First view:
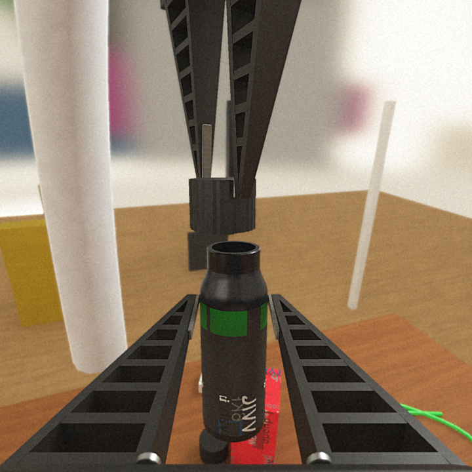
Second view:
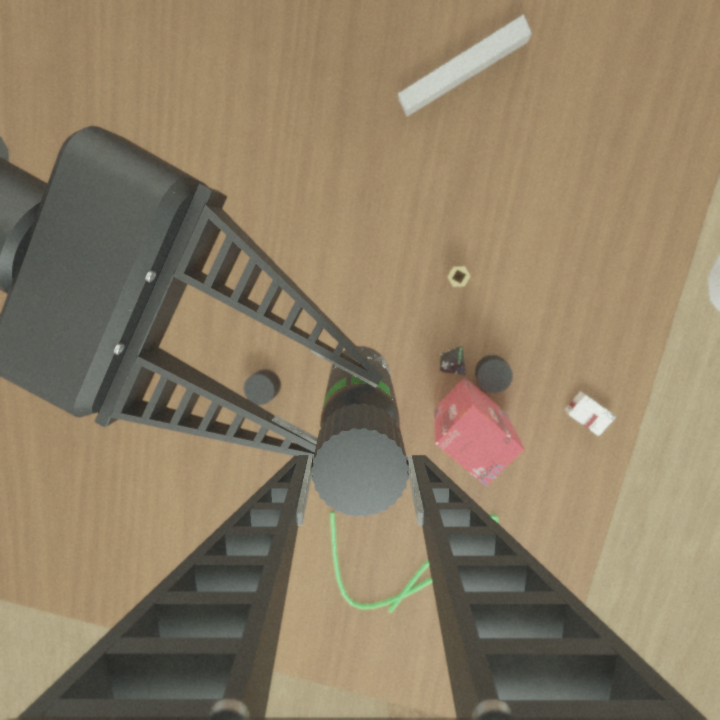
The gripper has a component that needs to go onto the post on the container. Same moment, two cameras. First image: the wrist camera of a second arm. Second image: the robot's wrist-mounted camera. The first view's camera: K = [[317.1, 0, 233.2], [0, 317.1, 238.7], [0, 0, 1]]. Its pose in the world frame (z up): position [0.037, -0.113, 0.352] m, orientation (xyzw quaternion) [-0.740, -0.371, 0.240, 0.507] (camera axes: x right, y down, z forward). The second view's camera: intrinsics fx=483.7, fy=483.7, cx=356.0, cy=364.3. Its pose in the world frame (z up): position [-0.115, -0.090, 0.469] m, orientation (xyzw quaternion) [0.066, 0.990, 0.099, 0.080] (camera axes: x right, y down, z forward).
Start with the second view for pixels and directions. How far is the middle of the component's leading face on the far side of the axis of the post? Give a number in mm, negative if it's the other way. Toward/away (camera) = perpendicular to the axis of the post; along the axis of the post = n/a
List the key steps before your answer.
The second view: leading end at (360, 443), post at (360, 446)
The first view: leading end at (222, 227), post at (233, 246)
Let g be the gap along the axis, d the offset away from the second view's camera, and s the offset to the right in the second view
s ≈ -0.1 mm
In the second view it looks -1.1 mm out along the axis: 0.42 g + 0.91 d = -1.1
In the first view it looks 9.6 mm out along the axis: 0.97 g + 0.12 d + 0.22 s = 9.6
Solving: g = 10.7 mm, d = -6.1 mm
Final answer: -6.1
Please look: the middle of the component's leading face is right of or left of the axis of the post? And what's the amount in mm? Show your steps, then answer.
Leading end at (360, 443), post at (360, 446)
Gap along the axis ≈ 10.7 mm
Pushed straight on, it lands at (360, 432)
Its miss has a component of 0.1 px left
Scale that way ≈ 2.51 px/mm
Offset = 0.1 / 2.51 = 0.0 mm
Final answer: 0.0 mm
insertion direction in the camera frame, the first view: [0.00, 0.97, 0.23]
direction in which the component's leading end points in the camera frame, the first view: [0.00, 0.97, 0.23]
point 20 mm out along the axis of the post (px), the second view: (360, 470)
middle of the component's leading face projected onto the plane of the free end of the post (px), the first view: (223, 248)
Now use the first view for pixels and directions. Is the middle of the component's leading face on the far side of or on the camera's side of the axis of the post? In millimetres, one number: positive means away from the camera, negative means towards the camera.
-2.9
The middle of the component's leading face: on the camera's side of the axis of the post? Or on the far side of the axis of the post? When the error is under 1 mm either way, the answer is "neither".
camera's side
